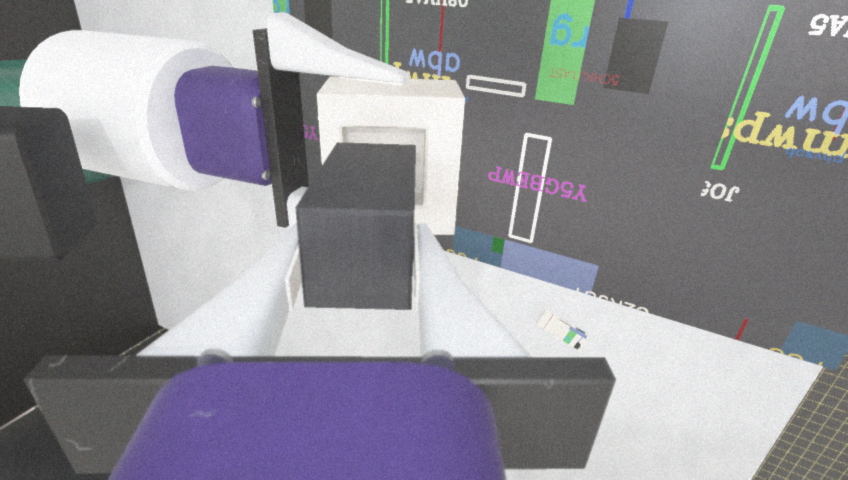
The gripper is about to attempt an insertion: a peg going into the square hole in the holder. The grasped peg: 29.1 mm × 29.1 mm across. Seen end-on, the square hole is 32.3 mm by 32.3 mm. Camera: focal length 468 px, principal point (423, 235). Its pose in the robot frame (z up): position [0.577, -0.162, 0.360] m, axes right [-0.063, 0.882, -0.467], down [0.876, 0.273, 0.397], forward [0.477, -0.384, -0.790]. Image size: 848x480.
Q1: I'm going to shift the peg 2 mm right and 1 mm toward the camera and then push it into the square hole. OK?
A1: No. Tilt the peg's tail end 2.1° right and 2.9° away from the camera, pivoting on its tip. Then make that move, and guide it straight in.
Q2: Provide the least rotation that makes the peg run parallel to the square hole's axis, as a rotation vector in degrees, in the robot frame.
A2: [-2, 3, -2]
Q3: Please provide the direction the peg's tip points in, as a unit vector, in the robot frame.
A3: [0.05, -0.47, -0.88]
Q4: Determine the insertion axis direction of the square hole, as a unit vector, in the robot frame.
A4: [0.00, -0.50, -0.87]
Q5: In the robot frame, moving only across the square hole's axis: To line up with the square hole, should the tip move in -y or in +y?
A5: +y
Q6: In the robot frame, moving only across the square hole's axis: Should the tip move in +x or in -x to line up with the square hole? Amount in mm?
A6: -x, 1 mm
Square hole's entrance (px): (384, 168)
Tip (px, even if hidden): (376, 180)
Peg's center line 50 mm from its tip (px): (362, 237)
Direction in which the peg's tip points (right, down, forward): [-0.01, -0.43, 0.90]
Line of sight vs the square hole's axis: 20.7°
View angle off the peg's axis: 19.4°
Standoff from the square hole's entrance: 9 mm
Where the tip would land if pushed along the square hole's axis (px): (378, 171)
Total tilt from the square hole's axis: 3.6°
